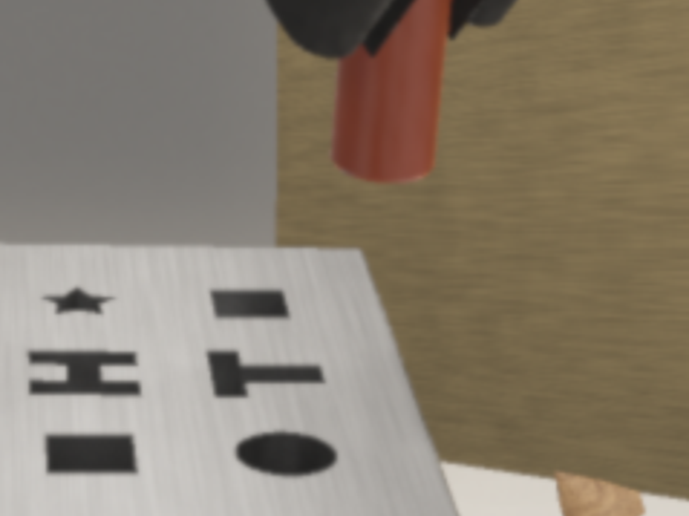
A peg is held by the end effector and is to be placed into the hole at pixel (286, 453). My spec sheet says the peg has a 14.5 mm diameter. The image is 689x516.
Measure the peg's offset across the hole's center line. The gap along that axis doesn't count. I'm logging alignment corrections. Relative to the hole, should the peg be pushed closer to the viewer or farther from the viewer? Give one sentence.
It should be pushed closer to the viewer.

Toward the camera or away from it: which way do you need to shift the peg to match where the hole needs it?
Toward

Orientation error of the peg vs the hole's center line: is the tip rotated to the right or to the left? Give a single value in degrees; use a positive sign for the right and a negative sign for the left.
-1

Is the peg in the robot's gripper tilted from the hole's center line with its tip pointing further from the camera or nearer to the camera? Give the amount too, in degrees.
1° further
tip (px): (381, 167)
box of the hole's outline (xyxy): [234, 431, 337, 476]
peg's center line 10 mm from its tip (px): (387, 97)
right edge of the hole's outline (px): (337, 457)
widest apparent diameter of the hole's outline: 104 px
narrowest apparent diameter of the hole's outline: 45 px
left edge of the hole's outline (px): (234, 450)
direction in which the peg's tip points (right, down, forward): [-0.08, 0.86, 0.50]
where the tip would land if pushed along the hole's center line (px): (363, 423)
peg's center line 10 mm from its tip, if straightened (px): (386, 97)
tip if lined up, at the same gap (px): (300, 190)
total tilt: 1°
